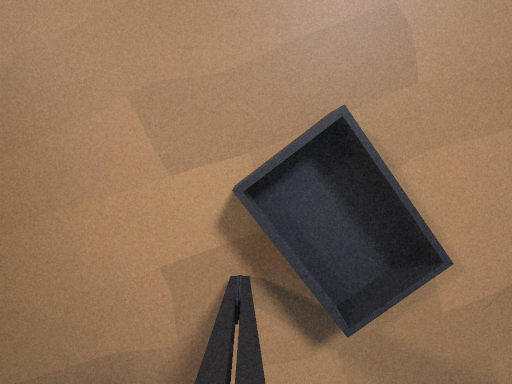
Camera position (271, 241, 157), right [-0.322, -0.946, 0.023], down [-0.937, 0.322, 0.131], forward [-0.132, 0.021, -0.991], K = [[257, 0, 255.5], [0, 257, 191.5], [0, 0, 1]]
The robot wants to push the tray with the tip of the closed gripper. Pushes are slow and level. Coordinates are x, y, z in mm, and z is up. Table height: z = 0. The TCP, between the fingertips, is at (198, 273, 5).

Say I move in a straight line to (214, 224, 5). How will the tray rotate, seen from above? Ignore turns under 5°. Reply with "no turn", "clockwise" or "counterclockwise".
no turn
